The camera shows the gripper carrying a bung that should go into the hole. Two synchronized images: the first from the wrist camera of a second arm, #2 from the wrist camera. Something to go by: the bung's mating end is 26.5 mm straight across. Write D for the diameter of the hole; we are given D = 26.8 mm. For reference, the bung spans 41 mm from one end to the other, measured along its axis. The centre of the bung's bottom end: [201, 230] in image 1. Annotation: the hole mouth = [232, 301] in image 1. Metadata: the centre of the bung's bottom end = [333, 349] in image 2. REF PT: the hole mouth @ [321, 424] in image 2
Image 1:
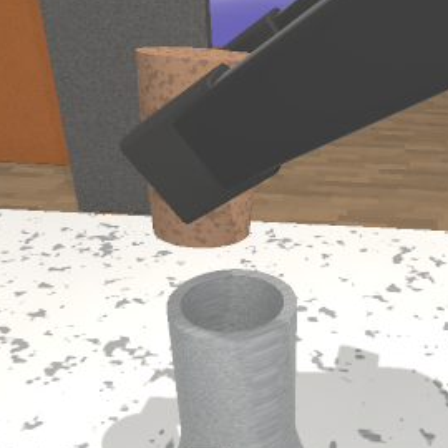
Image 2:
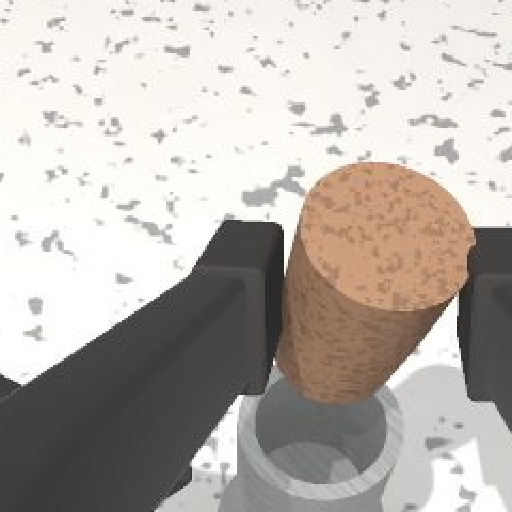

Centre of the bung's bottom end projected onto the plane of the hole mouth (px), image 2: [325, 394]
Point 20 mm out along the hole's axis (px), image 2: [329, 381]

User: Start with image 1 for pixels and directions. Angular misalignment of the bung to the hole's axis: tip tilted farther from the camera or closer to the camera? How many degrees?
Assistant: Closer, 6°

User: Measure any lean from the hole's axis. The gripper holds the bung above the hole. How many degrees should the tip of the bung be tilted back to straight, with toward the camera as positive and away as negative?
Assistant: -6°

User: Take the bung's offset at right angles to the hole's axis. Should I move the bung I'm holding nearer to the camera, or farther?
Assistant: I should move it nearer.

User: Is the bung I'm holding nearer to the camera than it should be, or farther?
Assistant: It's farther than it should be.
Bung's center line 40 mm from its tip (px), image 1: [202, 56]
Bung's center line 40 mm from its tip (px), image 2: [388, 234]
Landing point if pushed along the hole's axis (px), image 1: [207, 297]
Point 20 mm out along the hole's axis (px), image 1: [229, 232]

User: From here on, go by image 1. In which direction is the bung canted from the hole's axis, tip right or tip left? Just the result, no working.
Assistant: Left
